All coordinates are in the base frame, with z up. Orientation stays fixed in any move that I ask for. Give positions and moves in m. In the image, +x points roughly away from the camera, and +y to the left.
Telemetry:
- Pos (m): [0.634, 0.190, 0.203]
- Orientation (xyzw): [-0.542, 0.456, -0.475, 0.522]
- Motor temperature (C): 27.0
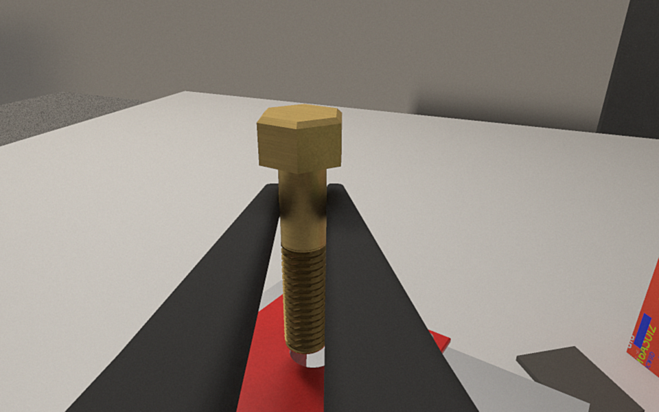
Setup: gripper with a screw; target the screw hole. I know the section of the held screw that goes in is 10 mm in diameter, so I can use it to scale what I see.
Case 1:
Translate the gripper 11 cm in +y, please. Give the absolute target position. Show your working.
Now at [0.634, 0.190, 0.203]
Move by [0.000, 0.110, 0.000]
x: 0.634 + 0.000 = 0.634
y: 0.190 + 0.110 = 0.300
z: 0.203 + 0.000 = 0.203
=> [0.634, 0.300, 0.203]
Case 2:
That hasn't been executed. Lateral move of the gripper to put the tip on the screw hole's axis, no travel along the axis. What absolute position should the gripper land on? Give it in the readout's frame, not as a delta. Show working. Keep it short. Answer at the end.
Now at [0.634, 0.190, 0.203]
Move by [0.003, -0.001, 0.000]
x: 0.634 + 0.003 = 0.637
y: 0.190 - 0.001 = 0.189
z: 0.203 + 0.000 = 0.203
=> [0.637, 0.189, 0.203]
